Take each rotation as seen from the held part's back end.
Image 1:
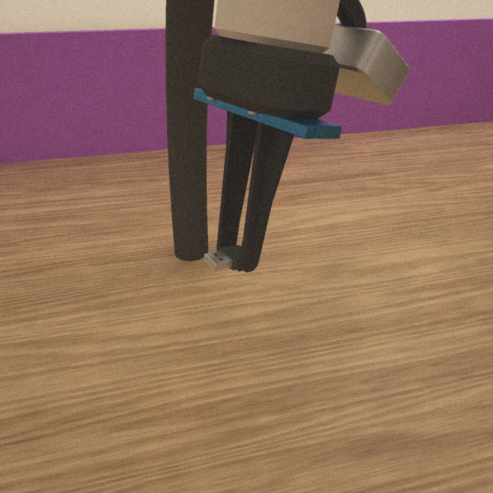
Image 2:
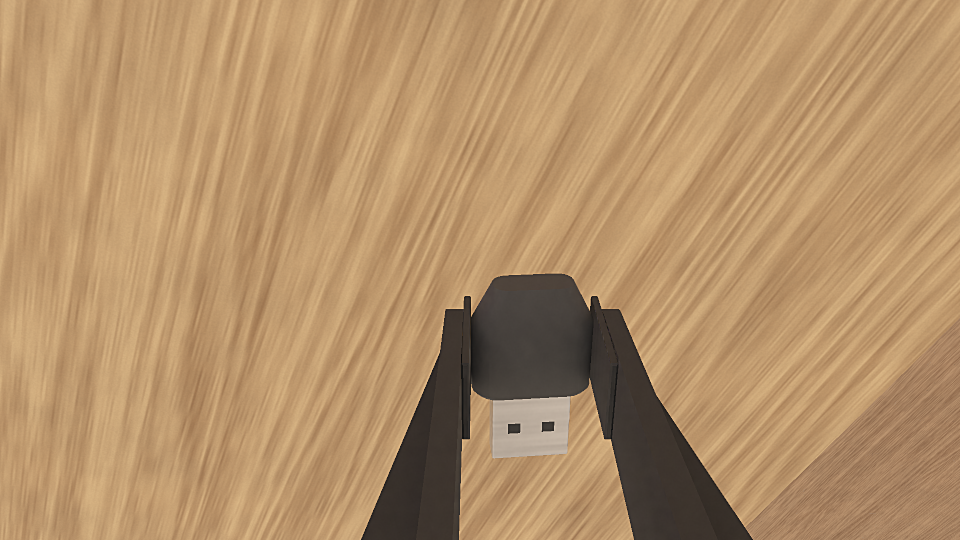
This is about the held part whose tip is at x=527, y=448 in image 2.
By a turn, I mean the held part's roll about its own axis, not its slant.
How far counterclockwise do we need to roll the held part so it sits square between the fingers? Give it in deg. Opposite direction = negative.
-6
